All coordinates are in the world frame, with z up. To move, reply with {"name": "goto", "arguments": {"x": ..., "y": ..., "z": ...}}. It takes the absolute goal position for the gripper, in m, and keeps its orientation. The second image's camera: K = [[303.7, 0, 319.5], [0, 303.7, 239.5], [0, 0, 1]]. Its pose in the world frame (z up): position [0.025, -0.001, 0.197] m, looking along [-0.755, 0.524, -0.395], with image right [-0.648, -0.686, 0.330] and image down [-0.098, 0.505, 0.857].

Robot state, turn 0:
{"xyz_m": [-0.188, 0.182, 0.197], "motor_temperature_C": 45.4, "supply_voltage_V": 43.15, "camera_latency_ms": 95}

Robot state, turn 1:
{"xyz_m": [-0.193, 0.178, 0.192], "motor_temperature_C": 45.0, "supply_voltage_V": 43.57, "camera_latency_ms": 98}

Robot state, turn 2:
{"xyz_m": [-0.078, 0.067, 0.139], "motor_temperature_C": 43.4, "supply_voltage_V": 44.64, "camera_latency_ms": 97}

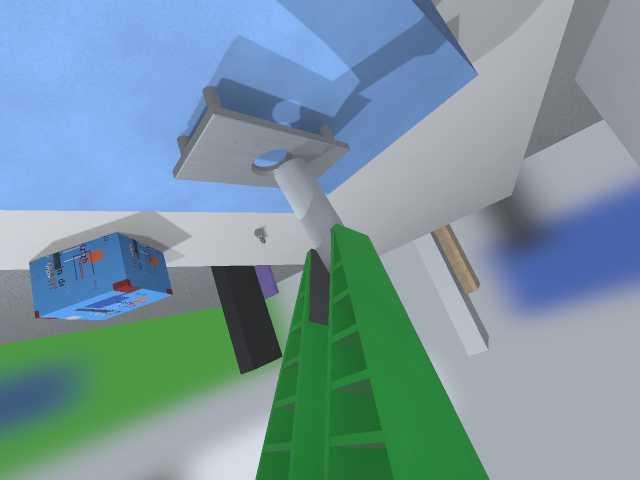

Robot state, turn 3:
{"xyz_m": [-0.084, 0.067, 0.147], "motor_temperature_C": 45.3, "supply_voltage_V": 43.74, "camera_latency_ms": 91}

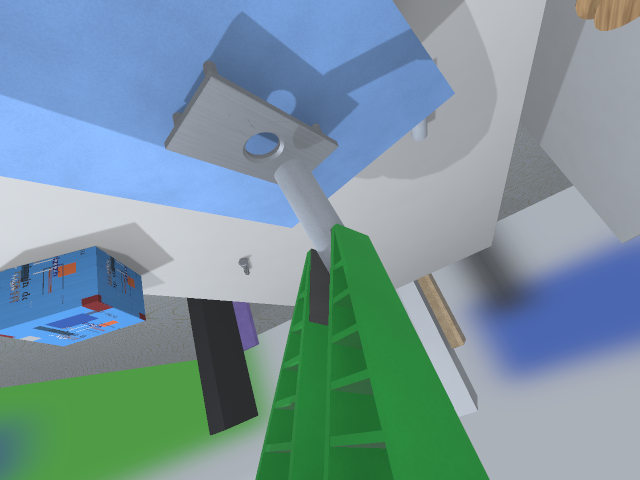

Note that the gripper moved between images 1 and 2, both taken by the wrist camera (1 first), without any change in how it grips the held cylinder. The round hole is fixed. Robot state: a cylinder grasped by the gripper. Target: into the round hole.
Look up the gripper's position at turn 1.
[-0.193, 0.178, 0.192]
